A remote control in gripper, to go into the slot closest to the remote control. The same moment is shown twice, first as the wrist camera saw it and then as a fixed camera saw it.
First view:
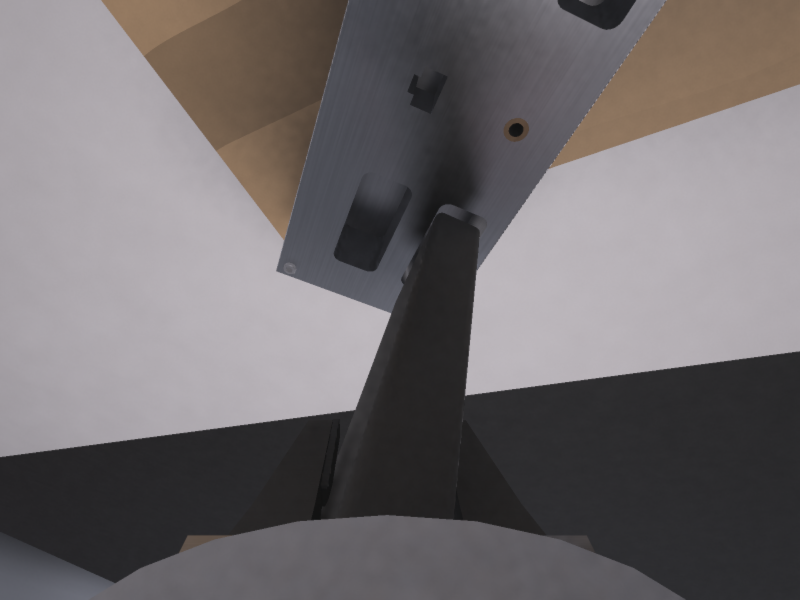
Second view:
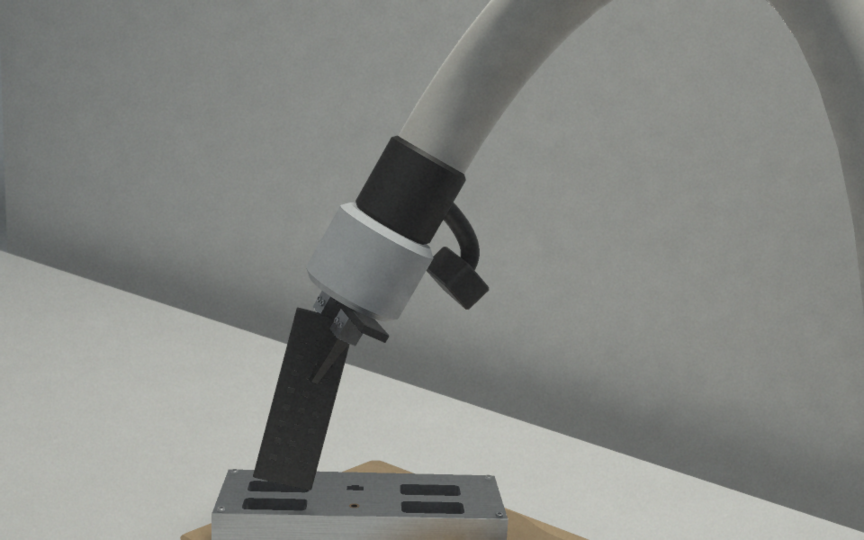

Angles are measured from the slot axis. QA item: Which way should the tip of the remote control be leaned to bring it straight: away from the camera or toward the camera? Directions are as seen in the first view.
The tip should be leaned 15° toward the camera.
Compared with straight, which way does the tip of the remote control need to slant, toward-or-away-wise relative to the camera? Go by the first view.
Toward the camera
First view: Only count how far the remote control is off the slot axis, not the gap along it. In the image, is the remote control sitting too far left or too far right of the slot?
Left
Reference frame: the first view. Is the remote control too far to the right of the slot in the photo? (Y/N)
N
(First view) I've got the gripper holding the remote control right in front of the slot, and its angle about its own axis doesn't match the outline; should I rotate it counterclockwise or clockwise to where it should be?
Rotate it 2° clockwise.
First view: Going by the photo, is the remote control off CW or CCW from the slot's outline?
It's off 2° CCW.
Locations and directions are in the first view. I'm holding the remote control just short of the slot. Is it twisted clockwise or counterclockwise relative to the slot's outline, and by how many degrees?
Counterclockwise, 2 degrees.
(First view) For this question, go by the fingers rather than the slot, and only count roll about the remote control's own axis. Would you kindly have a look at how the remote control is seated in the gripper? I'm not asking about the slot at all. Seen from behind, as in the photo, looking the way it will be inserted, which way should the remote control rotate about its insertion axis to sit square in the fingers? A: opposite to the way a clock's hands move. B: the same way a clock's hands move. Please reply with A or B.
A
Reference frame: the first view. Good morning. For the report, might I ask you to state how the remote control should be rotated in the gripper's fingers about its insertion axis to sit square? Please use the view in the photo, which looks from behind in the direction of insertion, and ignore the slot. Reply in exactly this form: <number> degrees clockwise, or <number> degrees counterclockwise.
21 degrees counterclockwise
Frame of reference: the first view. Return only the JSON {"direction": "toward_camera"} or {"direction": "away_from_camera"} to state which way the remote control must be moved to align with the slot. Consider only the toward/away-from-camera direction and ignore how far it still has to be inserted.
{"direction": "away_from_camera"}
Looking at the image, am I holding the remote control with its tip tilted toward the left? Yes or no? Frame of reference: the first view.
No
